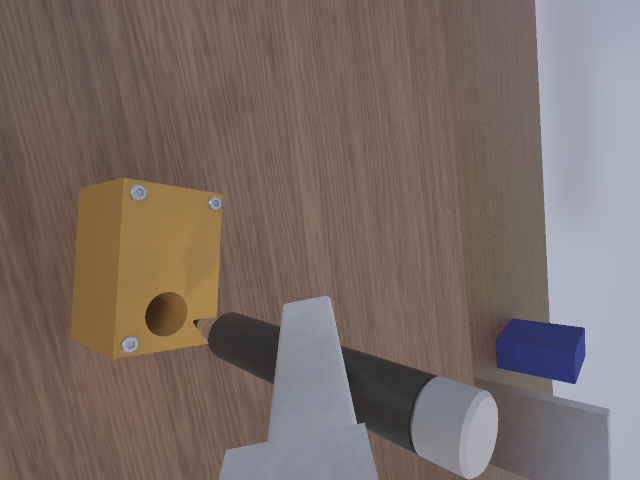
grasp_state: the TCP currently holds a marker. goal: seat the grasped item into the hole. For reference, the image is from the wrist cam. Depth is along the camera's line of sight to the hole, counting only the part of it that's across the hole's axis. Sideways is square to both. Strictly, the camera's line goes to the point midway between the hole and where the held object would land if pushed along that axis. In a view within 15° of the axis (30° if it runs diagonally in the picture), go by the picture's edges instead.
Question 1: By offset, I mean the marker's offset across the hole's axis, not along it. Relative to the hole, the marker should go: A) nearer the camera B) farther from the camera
A

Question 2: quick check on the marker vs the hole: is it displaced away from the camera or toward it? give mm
away from the camera, 4.2 mm

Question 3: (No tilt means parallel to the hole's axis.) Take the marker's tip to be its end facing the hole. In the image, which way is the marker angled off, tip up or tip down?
Tip up

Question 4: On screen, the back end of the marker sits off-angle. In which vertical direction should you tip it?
Up

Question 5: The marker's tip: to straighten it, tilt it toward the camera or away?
Toward, by 3°.
